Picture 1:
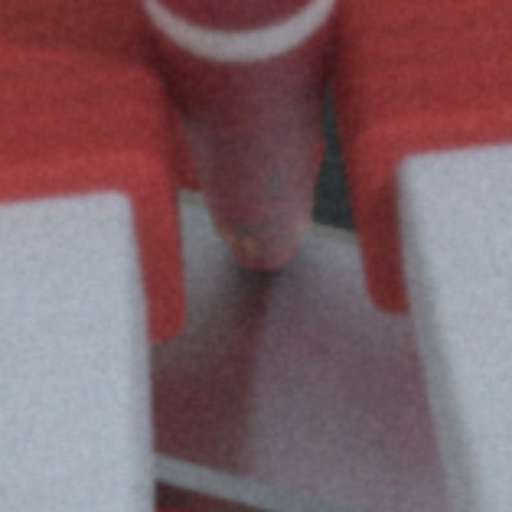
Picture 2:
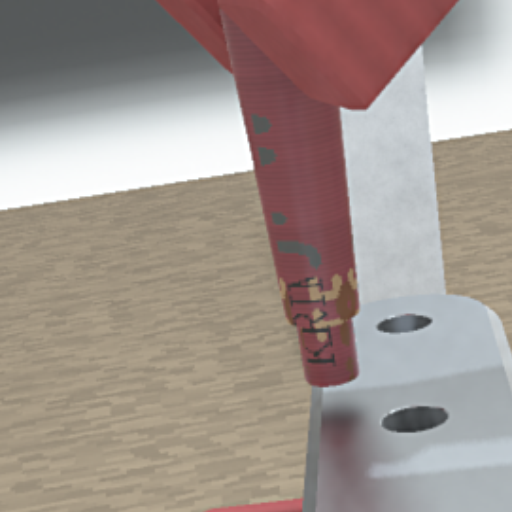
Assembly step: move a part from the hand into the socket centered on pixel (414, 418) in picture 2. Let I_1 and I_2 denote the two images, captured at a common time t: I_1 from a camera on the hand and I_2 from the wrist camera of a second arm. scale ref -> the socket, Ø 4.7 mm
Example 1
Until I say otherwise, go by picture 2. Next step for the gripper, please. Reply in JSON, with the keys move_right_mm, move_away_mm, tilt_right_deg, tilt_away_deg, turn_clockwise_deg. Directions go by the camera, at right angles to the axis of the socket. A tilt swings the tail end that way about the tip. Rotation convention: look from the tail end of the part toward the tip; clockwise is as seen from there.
{"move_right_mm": 5.4, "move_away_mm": -6.0, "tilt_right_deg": 1, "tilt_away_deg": 0, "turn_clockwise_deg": 0}
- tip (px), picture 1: [263, 234]
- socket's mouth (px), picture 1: [134, 311]
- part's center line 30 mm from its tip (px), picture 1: [244, 25]
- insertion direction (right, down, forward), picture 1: [0.05, 0.39, 0.92]
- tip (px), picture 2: [332, 377]
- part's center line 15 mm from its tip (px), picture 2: [300, 172]
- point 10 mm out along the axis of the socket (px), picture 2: [398, 280]
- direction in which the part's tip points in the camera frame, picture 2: [0.12, 0.90, 0.43]
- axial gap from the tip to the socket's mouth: 1.6 mm
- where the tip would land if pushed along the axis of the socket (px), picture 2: [335, 397]
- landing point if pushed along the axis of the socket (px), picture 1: [264, 242]
